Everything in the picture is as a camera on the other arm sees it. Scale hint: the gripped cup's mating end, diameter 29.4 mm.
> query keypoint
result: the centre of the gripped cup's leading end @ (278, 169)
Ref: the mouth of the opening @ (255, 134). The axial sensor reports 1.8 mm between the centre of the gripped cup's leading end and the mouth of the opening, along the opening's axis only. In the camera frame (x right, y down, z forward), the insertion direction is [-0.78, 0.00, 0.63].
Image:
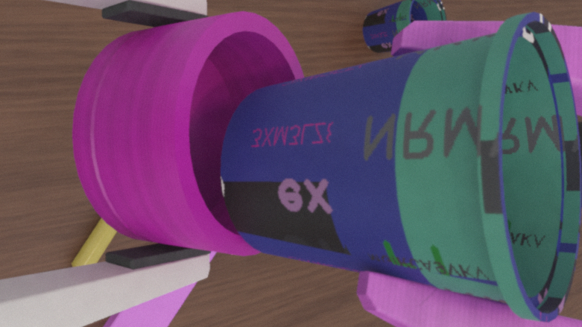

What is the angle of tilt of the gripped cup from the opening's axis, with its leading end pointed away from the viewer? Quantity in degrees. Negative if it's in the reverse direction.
6
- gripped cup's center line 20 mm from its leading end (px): (384, 168)
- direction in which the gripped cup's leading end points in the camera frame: [-0.71, 0.04, 0.70]

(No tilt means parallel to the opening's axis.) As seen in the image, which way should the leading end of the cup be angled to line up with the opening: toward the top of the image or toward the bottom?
top

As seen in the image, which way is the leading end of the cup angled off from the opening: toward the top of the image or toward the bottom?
bottom

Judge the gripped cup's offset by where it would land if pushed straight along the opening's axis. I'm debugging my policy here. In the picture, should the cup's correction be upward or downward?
Upward
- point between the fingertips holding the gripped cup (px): (380, 155)
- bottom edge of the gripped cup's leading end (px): (280, 253)
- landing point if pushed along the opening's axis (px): (269, 169)
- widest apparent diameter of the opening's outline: 205 px
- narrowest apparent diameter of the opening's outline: 115 px

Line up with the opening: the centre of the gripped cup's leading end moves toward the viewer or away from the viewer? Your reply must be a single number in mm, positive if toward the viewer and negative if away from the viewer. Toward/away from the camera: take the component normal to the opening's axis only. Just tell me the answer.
4.6

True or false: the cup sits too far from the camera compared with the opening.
True
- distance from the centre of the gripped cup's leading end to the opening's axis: 7.7 mm
